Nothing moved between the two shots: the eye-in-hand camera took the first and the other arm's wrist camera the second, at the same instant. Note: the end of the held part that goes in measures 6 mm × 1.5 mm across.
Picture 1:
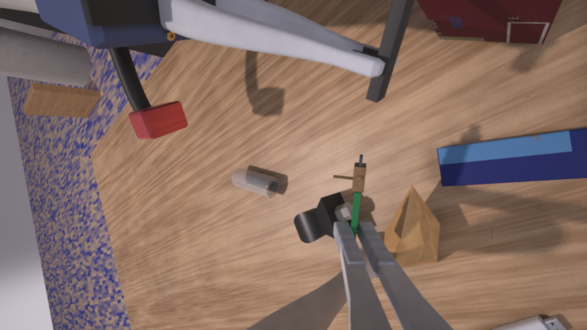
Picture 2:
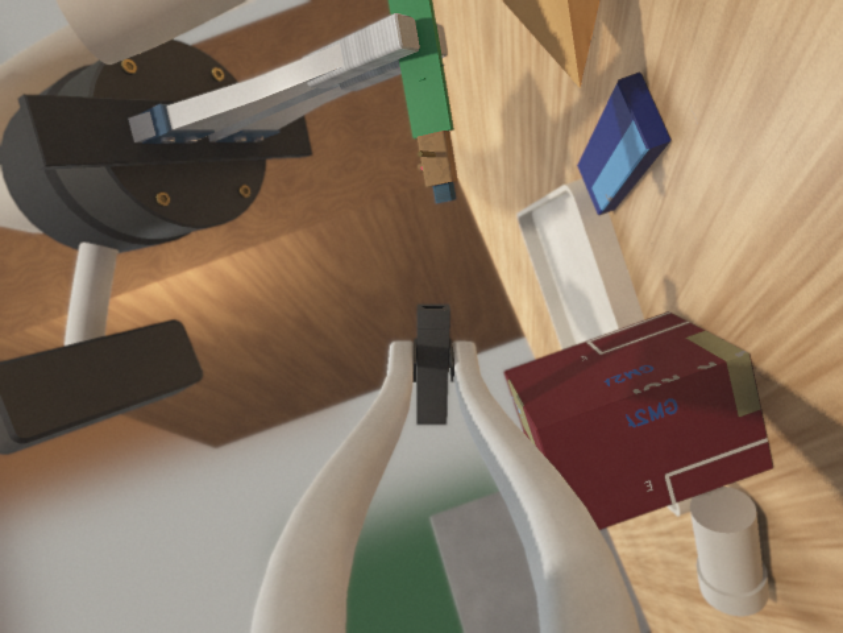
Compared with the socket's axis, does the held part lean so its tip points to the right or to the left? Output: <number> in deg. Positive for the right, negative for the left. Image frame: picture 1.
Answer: -10

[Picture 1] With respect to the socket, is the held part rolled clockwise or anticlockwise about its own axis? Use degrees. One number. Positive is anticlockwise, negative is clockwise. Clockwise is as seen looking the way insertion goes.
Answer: -20

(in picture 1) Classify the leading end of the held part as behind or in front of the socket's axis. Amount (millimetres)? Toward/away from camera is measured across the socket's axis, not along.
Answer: 2.4 mm behind

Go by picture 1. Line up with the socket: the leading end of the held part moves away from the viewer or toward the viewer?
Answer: Toward

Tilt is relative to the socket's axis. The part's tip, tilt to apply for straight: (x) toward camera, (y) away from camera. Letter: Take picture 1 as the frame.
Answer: x

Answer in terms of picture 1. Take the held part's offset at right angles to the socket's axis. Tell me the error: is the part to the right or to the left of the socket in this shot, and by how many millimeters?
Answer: To the right, 1.3 millimeters

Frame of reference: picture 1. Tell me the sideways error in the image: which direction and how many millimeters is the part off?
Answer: Right, 1.3 mm
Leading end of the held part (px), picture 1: (361, 155)
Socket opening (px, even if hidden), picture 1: (375, 98)
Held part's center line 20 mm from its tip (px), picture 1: (357, 193)
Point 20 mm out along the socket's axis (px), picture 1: (363, 139)
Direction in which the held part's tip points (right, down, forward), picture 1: [0.03, -0.95, -0.30]
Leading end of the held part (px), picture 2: (445, 201)
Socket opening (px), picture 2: (433, 307)
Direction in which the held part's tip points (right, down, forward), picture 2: [0.18, 0.97, 0.17]
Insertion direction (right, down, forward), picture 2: [-0.01, 0.92, 0.39]
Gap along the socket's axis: 30.0 mm
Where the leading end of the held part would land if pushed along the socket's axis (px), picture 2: (442, 306)
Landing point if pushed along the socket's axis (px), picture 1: (378, 96)
